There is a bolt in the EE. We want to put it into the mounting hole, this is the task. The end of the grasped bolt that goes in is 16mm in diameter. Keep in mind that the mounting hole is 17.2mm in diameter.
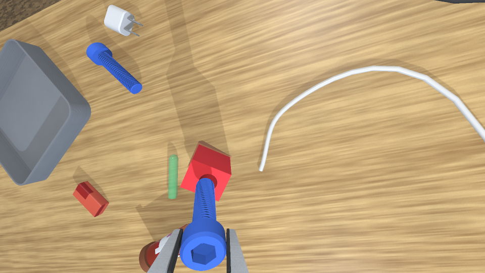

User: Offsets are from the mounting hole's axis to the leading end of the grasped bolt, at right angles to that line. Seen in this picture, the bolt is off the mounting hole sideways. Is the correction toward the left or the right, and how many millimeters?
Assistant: Toward the right, 2 mm
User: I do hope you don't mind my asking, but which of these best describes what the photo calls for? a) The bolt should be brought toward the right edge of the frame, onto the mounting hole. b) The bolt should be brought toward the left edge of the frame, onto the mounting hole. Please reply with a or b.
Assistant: a
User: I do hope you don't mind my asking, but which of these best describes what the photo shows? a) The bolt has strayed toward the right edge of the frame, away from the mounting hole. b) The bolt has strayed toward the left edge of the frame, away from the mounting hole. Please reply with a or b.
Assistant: b
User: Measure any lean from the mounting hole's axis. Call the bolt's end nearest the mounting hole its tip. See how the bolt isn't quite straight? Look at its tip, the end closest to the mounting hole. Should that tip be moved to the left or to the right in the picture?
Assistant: Right
